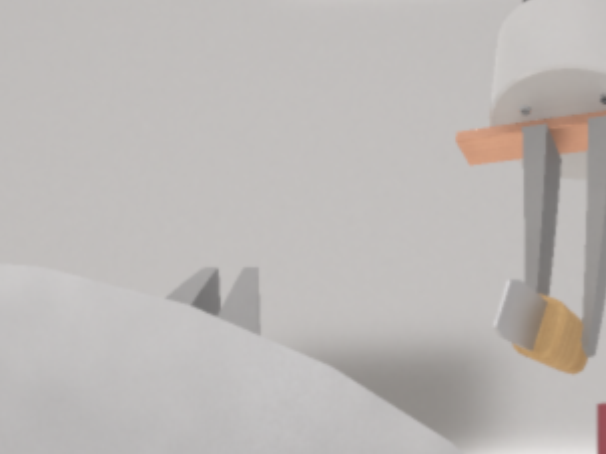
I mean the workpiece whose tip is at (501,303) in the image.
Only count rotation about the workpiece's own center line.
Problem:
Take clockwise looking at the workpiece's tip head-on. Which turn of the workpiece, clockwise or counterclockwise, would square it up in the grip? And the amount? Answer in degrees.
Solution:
17.8° counterclockwise

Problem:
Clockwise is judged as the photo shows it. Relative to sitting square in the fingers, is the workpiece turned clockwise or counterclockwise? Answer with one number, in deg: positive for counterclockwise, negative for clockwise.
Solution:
-17.8

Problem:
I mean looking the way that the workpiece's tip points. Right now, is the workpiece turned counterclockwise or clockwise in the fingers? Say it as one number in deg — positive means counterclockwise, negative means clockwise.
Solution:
+17.8

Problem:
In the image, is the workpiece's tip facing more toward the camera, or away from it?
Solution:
toward
